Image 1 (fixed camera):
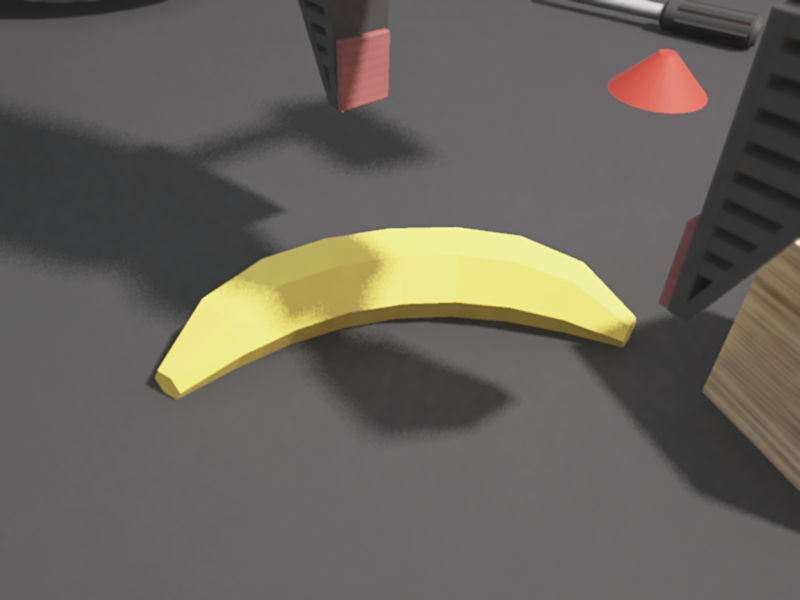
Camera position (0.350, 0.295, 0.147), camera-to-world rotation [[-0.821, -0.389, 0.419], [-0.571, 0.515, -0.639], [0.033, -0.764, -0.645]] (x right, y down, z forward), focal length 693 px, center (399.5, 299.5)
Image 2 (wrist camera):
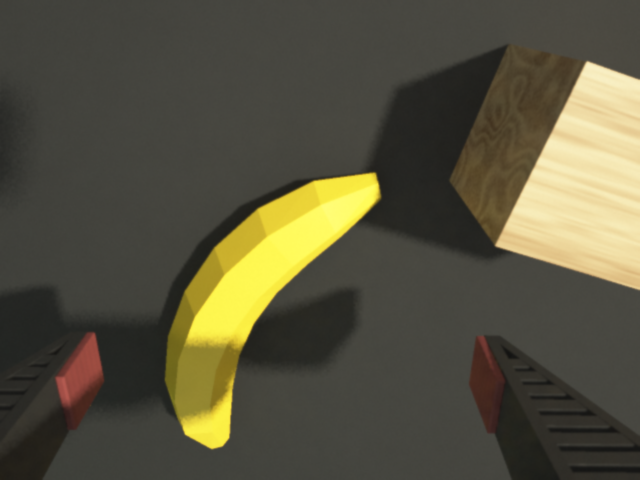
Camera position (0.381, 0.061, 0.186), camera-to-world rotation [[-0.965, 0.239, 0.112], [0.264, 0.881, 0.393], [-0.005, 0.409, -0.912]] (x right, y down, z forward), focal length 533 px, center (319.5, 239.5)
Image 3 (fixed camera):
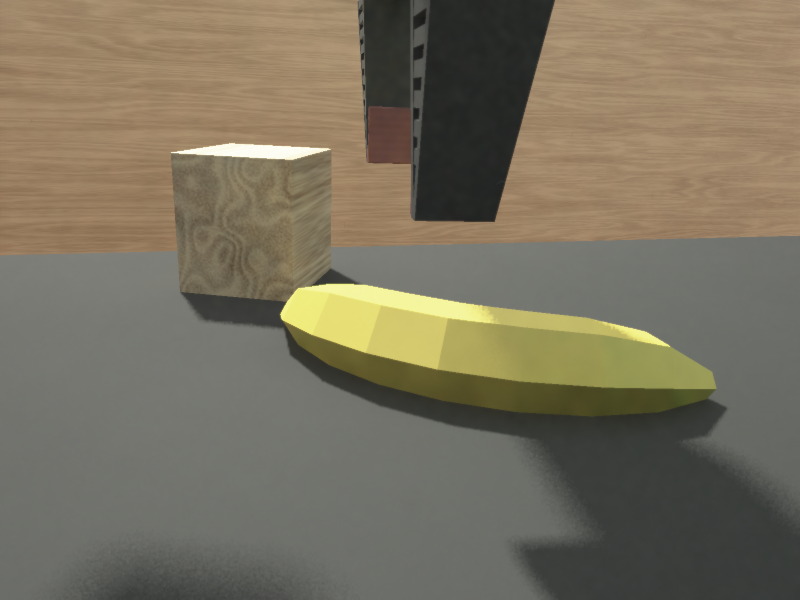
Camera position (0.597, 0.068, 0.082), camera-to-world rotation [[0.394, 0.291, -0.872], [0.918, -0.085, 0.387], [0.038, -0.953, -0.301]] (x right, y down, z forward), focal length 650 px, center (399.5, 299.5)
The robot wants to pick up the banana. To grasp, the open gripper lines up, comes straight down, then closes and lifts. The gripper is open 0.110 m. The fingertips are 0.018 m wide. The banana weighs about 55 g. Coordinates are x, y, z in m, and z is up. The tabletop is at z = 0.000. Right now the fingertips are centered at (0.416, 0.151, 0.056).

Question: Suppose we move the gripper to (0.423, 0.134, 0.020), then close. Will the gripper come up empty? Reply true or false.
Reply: true
